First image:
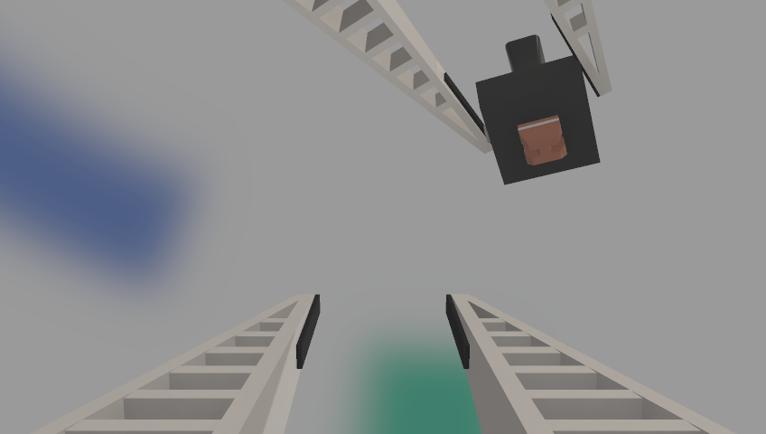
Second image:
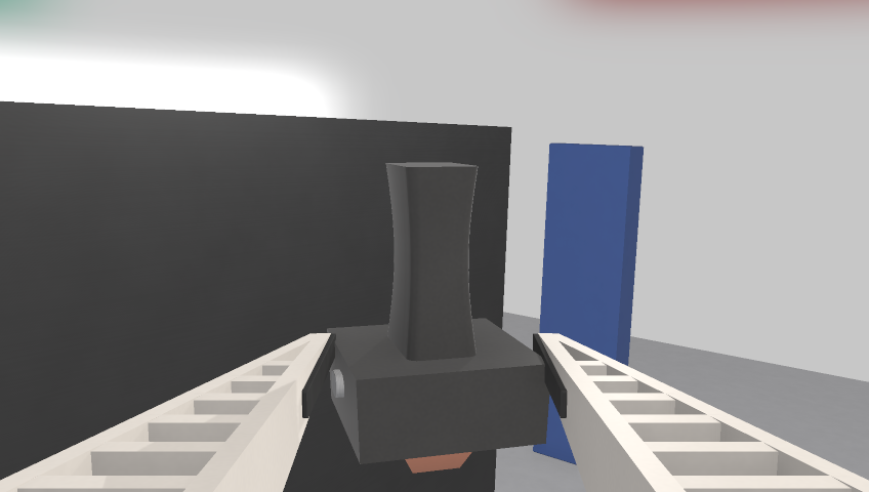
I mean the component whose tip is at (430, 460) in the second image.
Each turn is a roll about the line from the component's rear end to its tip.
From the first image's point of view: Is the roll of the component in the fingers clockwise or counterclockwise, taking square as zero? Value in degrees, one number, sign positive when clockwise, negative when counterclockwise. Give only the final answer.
+15
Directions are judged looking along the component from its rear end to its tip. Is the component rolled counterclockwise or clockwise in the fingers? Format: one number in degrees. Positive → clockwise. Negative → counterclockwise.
-15
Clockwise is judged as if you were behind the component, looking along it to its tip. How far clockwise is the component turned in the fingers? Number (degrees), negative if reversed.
-15
